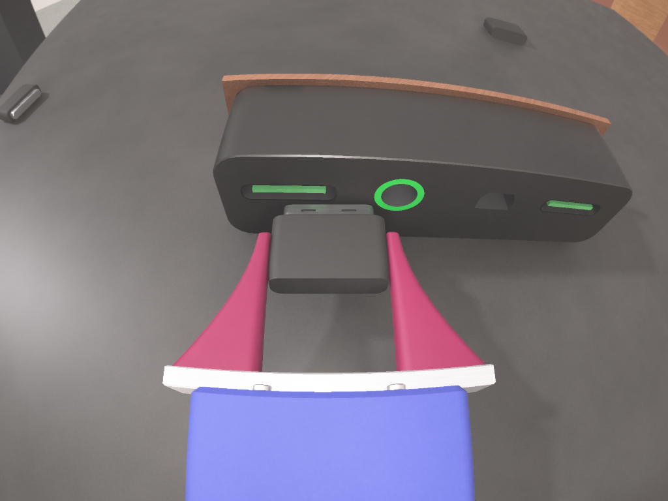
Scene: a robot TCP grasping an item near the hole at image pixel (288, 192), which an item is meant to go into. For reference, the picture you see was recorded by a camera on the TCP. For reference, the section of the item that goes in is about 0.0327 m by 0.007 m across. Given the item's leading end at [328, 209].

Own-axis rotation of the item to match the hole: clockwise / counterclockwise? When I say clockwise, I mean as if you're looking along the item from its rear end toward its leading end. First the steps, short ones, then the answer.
Across its leading end, its midline runs from [284, 210] to [373, 210]
Matched to the hole, that would run from [284, 209] to [372, 211]
So it's rolled about 2° counterclockwise
So: Clockwise

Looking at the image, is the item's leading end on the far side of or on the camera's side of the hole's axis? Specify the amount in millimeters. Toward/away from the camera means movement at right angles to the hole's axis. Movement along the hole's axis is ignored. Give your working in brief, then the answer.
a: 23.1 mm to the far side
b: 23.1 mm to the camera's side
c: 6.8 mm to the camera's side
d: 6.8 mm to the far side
Leading end at [328, 209], hole at [288, 192]
Gap along the axis ≈ 1.9 mm
Pushed straight in, it lands at [328, 205]
Its miss has a component of 11.6 px away from the camera
Scale that way ≈ 1.7 px/mm
Offset = 11.6 / 1.7 = 6.8 mm
So: d
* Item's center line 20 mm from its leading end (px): [328, 257]
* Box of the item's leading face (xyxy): [284, 203, 372, 215]
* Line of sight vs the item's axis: 53°
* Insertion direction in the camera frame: [-0.01, -0.87, 0.50]
